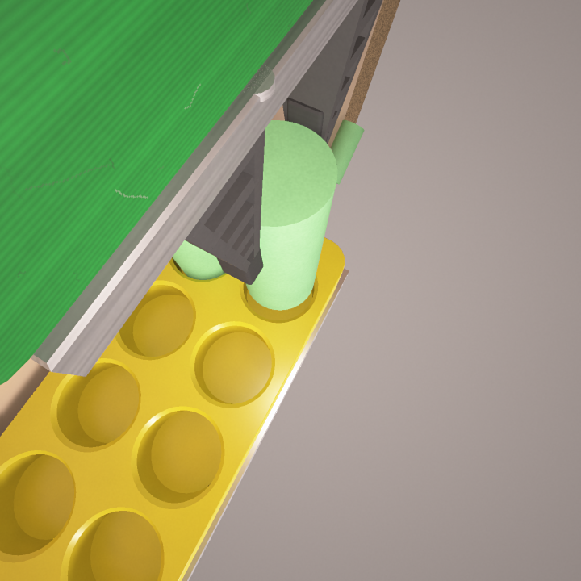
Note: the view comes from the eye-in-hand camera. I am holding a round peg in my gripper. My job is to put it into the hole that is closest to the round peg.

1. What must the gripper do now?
It's lined up and straight, so guide it straight in.
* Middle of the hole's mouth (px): [278, 284]
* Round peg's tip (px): [280, 276]
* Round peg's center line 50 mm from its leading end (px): [276, 220]
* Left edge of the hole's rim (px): [242, 286]
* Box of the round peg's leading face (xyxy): [245, 245, 314, 309]
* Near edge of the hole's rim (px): [281, 319]
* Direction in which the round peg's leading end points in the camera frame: [-0.01, 0.32, 0.95]
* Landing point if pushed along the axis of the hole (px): [280, 283]
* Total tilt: 0°
